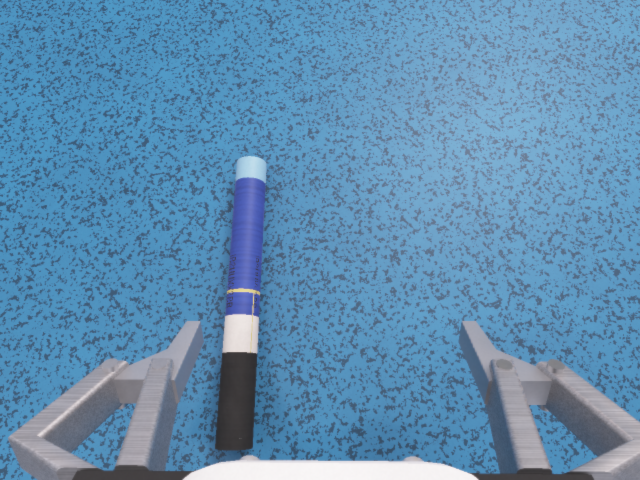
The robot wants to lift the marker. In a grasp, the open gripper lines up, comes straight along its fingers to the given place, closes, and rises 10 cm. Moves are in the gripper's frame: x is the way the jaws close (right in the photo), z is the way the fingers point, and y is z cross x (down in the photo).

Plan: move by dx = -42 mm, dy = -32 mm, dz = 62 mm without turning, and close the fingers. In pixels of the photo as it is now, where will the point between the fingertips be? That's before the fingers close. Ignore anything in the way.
(237, 191)

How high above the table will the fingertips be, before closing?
37 mm

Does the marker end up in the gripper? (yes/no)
no

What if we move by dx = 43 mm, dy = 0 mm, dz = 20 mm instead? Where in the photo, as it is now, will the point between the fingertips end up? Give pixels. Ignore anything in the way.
(438, 300)

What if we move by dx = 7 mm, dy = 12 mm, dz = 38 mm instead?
(346, 300)

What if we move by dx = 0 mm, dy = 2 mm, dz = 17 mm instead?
(330, 310)

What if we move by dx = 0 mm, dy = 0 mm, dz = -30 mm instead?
(330, 394)
